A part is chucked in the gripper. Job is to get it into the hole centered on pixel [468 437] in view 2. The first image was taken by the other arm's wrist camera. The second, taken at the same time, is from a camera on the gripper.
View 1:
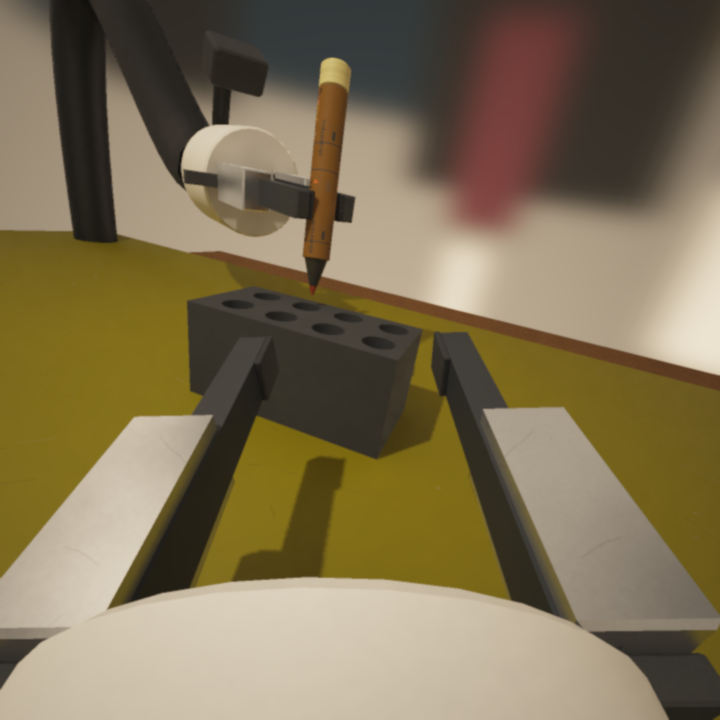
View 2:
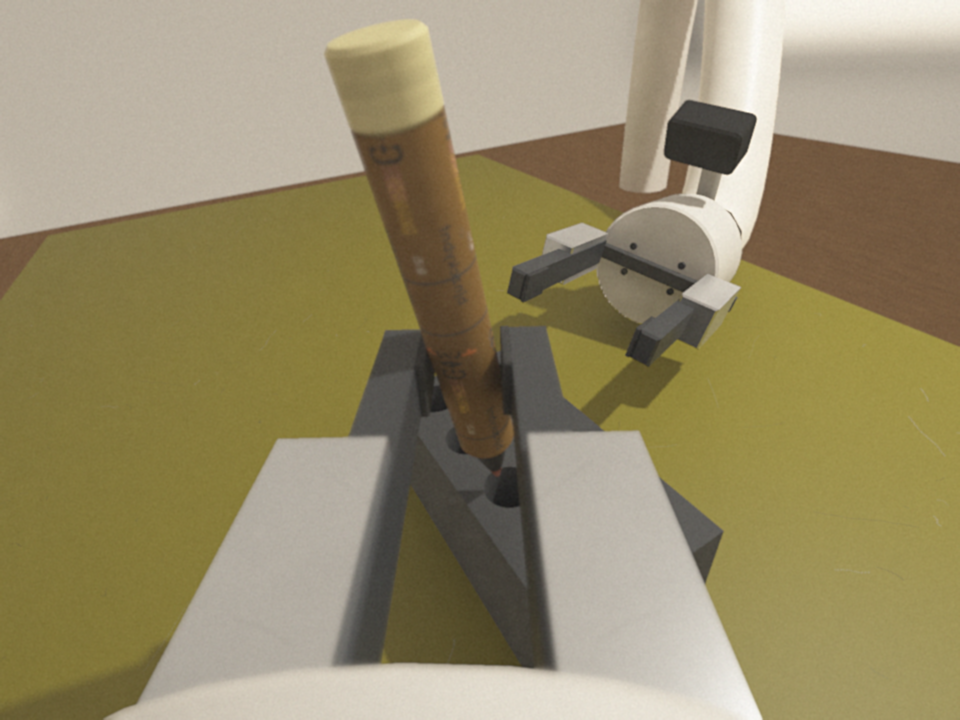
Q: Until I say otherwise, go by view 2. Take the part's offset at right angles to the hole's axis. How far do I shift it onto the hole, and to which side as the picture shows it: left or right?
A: 9.5 mm to the left
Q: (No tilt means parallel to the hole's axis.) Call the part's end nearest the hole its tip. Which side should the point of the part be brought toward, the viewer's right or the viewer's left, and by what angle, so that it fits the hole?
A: The viewer's left, 7°
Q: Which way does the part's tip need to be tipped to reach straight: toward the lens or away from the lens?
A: Toward the lens, by 9°.
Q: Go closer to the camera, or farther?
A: Farther.
